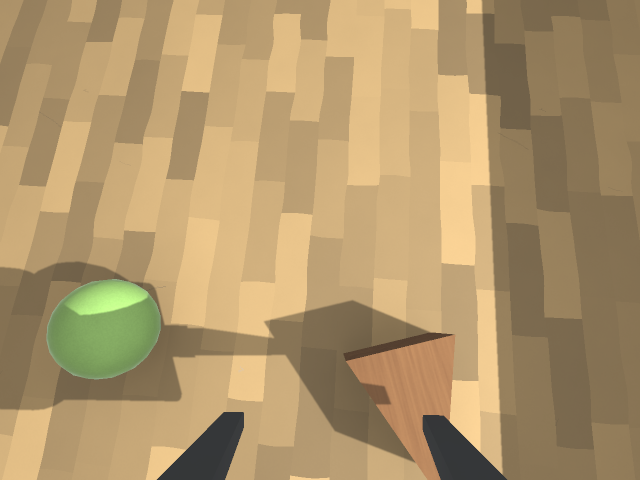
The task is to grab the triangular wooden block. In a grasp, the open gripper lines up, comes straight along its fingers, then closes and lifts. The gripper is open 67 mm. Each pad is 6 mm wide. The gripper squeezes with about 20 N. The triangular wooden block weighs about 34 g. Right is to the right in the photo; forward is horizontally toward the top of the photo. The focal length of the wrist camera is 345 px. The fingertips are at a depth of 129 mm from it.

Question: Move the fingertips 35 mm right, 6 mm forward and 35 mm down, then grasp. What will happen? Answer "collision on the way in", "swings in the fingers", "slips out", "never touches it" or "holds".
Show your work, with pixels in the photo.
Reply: Open fingertips: (336, 386) and (479, 387)
Their height above the table: 19 mm
Way in: clear.
The fingers overlap it by 22 mm from their tips.
Width at the pads: 35 mm
Once gripped, the pads press on it about 20° from head-on.
Weight: about 34 g
Center of mass: (404, 387)
The pads can hold that.
Answer: holds

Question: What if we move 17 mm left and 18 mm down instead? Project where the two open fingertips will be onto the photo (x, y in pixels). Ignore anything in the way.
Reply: (216, 407) and (372, 409)
